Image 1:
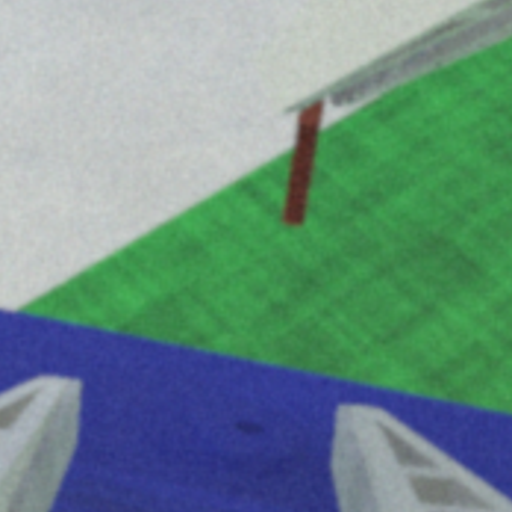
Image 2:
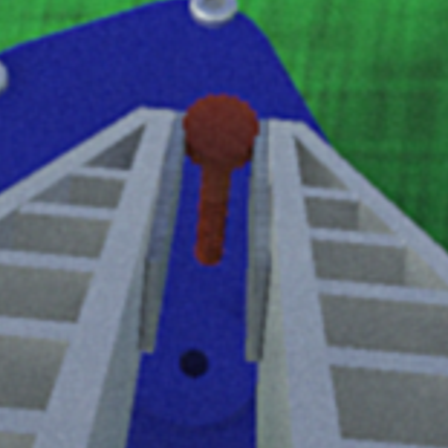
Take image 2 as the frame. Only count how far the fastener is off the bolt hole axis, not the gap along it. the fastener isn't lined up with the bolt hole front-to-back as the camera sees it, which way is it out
forward, toward the camera
